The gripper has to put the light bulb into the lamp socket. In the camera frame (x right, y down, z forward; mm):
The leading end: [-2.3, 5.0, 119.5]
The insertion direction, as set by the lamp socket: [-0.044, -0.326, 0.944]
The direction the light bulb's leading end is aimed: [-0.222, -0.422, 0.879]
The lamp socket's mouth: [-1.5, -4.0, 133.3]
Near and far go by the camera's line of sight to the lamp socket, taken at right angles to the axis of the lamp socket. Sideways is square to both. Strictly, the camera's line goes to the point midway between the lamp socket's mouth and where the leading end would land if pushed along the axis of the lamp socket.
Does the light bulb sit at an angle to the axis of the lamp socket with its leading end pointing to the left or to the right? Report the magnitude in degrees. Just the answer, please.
10° left

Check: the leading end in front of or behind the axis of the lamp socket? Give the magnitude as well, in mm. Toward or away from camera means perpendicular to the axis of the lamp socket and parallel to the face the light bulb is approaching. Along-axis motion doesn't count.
3.8 mm behind

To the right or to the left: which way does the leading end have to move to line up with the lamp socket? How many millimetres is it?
1.9 mm right

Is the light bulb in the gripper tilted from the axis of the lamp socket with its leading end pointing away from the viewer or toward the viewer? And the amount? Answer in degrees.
7° toward
